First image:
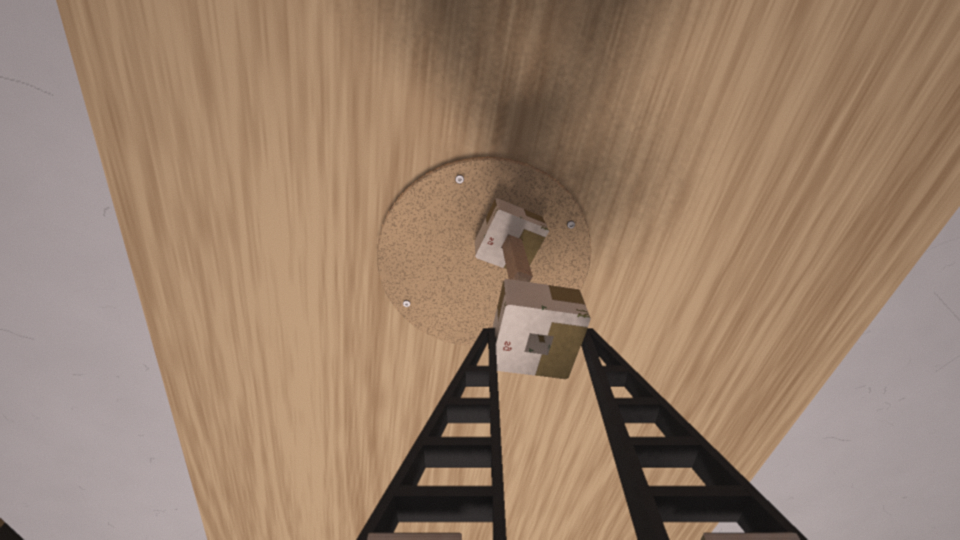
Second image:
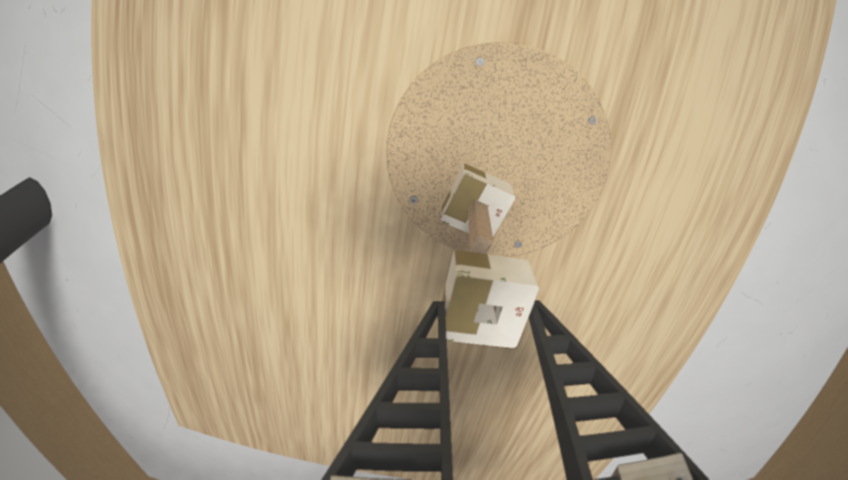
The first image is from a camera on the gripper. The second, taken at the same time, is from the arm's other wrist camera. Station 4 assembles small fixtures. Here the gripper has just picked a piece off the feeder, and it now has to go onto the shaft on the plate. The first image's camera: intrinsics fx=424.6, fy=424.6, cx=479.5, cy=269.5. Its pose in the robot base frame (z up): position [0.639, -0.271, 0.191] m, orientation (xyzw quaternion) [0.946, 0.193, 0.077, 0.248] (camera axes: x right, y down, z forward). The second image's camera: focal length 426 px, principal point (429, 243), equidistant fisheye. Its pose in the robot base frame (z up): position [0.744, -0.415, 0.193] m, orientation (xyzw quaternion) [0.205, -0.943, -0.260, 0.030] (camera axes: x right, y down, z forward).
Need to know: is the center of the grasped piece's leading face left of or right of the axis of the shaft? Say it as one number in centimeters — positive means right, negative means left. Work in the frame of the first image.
+0.1
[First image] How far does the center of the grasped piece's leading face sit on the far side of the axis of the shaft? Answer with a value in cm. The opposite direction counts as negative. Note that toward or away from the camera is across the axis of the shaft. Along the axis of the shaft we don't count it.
-0.1
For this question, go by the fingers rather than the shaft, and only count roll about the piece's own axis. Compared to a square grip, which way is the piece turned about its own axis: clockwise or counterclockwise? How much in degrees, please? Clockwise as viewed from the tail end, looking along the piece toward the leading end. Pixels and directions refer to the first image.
clockwise, 10 deg
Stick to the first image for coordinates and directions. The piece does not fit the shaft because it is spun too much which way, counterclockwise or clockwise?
counterclockwise
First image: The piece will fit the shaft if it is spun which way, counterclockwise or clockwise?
clockwise
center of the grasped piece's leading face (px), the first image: (533, 315)
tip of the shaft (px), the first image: (521, 282)
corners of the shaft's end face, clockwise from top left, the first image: (519, 276), (529, 279), (524, 288), (514, 284)
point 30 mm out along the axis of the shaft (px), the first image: (533, 329)
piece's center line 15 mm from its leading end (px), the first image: (538, 343)
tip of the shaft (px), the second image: (482, 246)
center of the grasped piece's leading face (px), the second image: (483, 286)
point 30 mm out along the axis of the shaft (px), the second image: (486, 292)
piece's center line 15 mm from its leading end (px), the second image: (488, 314)
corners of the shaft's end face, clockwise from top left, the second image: (479, 240), (489, 244), (484, 253), (474, 248)
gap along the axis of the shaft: 2.5 cm
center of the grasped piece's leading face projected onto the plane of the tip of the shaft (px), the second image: (480, 250)
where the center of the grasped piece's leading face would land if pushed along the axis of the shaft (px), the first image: (523, 278)
